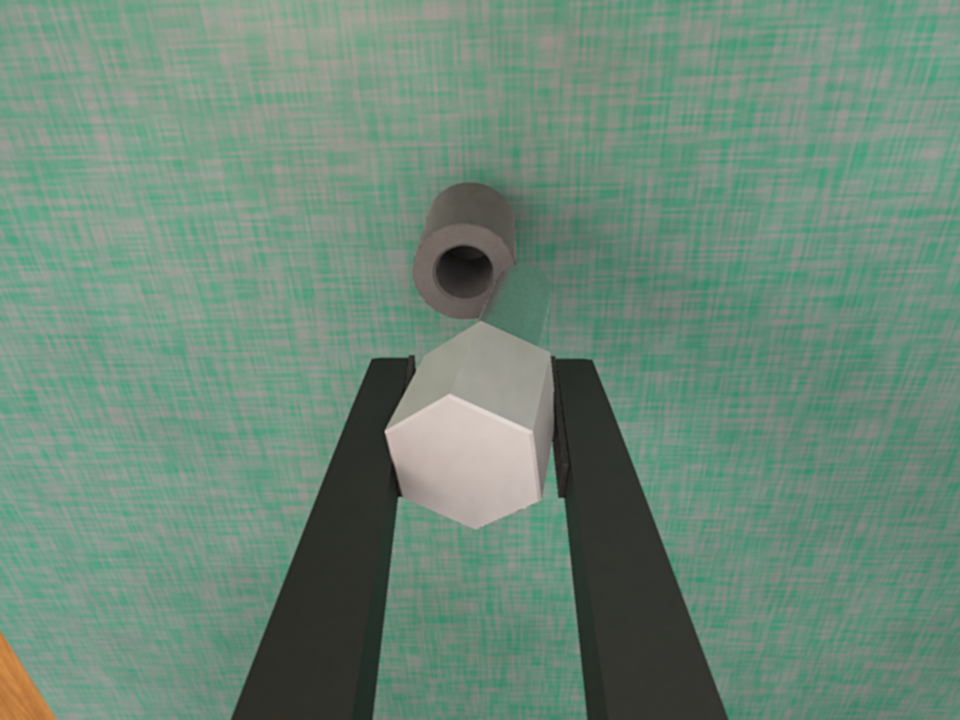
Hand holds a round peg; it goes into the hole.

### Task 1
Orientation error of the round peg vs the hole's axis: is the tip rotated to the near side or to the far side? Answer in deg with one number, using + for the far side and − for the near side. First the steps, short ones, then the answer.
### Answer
If it were straight, the round peg would be seen about 26° from end-on
It's seen about 26° from end-on
Its back end leans 26 - 26 = 0°
Final answer: 0
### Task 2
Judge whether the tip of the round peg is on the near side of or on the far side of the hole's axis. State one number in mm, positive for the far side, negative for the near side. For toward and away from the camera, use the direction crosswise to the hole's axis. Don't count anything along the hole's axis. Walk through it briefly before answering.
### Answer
Tip at [522, 292], hole at [464, 273]
Gap along the axis ≈ 14.0 mm
Pushed straight in, it lands at [521, 269]
Its miss has a component of 6.8 px to the near side
Scale that way ≈ 3.49 px/mm
Offset = 6.8 / 3.49 = 1.9 mm
Final answer: -1.9
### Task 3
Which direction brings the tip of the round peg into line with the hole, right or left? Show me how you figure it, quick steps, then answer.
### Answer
Tip at [522, 292], hole at [464, 273]
Gap along the axis ≈ 14.0 mm
Pushed straight in, it lands at [521, 269]
Its miss has a component of 56.6 px right
Scale that way ≈ 3.79 px/mm
Offset = 56.6 / 3.79 = 14.9 mm
Final answer: Left
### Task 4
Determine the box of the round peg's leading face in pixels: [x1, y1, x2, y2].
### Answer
[493, 264, 552, 318]
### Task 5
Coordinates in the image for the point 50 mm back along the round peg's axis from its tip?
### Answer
[483, 407]
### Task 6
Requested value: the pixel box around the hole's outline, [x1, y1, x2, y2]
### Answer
[435, 246, 493, 300]
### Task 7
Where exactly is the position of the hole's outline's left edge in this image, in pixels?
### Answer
[435, 273]
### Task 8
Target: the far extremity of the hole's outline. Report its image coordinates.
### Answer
[464, 300]
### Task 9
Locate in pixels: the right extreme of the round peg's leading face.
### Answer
[552, 295]
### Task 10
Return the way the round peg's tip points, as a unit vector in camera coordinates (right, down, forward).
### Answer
[0.20, -0.51, 0.84]
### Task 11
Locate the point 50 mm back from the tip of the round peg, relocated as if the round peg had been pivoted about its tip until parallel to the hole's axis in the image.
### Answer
[528, 412]
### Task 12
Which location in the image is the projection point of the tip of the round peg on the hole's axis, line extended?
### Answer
[461, 297]
